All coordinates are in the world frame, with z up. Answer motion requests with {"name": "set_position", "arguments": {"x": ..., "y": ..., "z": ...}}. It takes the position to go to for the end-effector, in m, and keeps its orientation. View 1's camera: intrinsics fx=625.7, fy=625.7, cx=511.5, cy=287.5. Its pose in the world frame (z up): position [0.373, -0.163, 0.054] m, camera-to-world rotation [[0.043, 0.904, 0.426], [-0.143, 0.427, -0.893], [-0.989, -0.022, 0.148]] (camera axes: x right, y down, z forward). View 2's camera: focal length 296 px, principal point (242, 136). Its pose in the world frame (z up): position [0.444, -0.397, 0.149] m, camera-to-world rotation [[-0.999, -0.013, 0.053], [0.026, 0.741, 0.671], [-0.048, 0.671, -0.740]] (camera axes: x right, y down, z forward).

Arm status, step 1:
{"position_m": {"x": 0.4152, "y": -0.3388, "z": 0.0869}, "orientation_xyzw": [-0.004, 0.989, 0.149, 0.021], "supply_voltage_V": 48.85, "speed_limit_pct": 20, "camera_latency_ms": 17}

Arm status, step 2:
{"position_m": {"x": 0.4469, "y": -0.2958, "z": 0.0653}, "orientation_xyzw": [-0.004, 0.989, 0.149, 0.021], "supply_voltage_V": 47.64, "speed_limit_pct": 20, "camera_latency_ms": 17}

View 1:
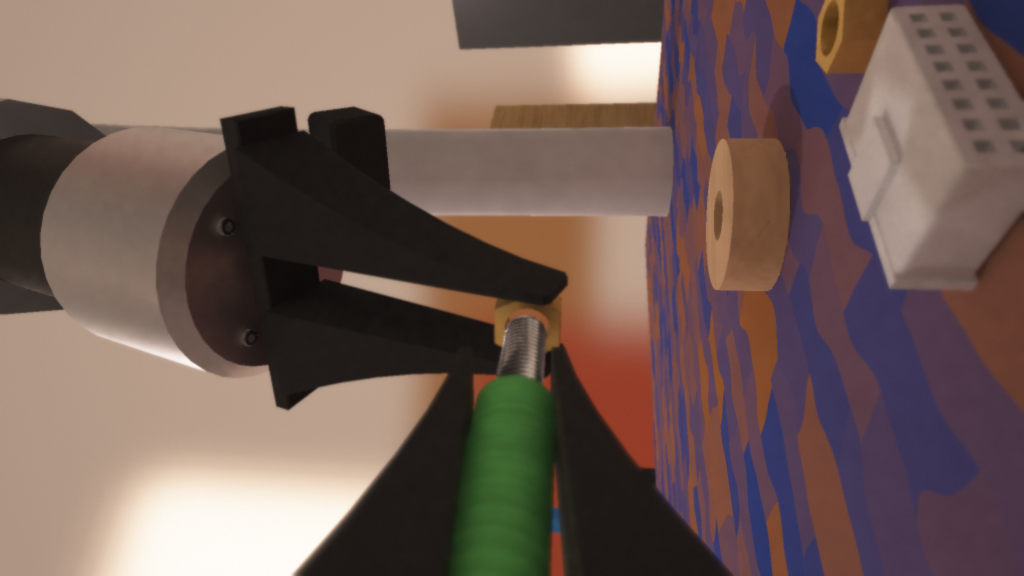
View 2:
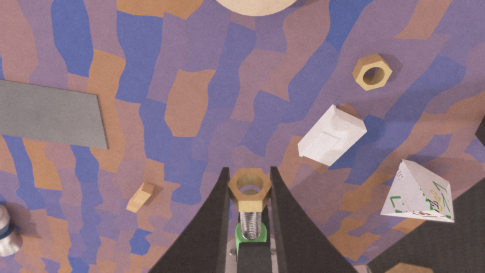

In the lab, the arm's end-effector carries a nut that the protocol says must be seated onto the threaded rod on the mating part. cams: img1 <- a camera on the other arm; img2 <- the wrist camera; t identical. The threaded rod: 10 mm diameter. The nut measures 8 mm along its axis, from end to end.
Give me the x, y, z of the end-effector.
{"x": 0.4469, "y": -0.2958, "z": 0.0653}
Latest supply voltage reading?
47.64 V
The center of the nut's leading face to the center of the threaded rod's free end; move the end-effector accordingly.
{"name": "set_position", "arguments": {"x": 0.4469, "y": -0.2942, "z": 0.0654}}
